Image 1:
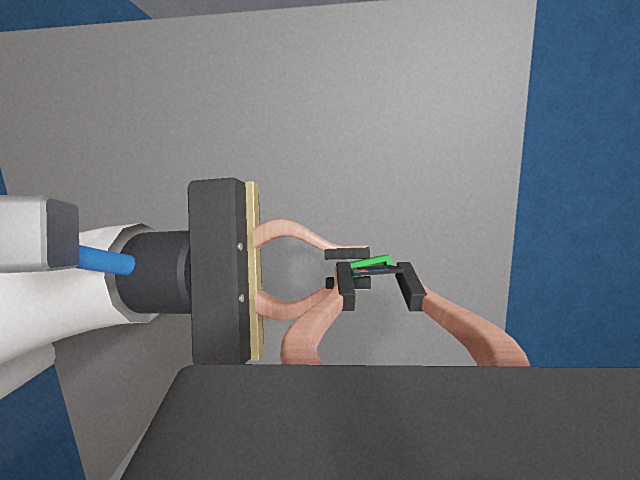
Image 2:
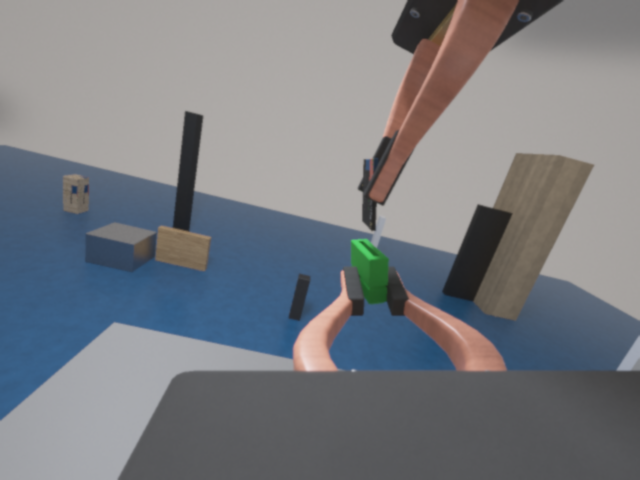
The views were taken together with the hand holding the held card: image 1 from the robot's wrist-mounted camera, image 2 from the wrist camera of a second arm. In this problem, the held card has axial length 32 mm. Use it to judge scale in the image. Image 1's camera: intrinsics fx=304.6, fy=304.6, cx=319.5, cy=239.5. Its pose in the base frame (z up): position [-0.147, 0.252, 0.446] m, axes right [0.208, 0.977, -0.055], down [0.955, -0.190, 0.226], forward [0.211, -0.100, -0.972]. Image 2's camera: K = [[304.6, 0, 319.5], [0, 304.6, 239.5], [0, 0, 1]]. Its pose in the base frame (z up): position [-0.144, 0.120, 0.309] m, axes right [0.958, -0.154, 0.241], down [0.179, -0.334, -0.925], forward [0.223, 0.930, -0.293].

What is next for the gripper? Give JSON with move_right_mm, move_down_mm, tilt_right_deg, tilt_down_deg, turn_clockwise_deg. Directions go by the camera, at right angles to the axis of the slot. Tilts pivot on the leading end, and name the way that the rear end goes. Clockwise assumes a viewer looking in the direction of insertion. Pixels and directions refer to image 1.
{"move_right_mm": 0.0, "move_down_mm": 0.3, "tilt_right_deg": -2, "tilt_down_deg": -1, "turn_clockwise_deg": -8}

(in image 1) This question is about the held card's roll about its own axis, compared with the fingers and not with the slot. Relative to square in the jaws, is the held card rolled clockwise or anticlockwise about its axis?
anticlockwise
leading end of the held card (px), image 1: (368, 268)
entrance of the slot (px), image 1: (367, 267)
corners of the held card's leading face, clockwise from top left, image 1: (348, 267), (389, 264), (389, 268), (348, 271)
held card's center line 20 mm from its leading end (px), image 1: (374, 270)
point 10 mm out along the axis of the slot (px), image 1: (368, 268)
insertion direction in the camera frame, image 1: [0.06, 0.04, 1.00]
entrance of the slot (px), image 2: (368, 248)
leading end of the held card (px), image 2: (368, 225)
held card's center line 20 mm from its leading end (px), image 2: (369, 184)
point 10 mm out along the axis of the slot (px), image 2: (368, 229)
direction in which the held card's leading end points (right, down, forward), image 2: [0.01, 0.97, 0.25]
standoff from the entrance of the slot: 11.6 mm
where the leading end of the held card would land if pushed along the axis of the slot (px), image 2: (367, 248)
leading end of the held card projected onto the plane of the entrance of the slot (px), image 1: (367, 266)
